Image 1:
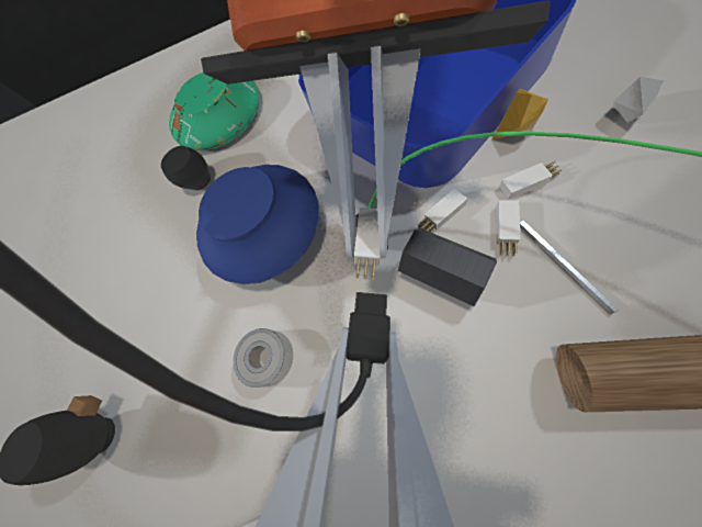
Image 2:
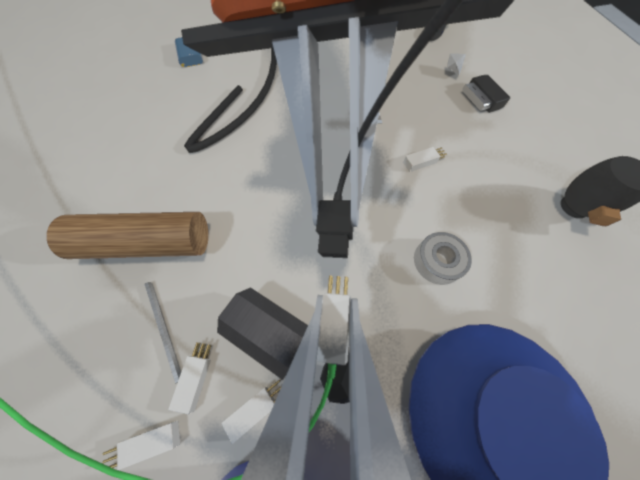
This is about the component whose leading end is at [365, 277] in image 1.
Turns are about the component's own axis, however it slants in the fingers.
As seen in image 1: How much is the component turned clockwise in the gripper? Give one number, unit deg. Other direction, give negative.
11

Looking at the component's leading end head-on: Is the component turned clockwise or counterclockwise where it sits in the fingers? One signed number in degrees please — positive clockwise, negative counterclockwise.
11

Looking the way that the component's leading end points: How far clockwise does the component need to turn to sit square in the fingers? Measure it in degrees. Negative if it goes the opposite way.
11
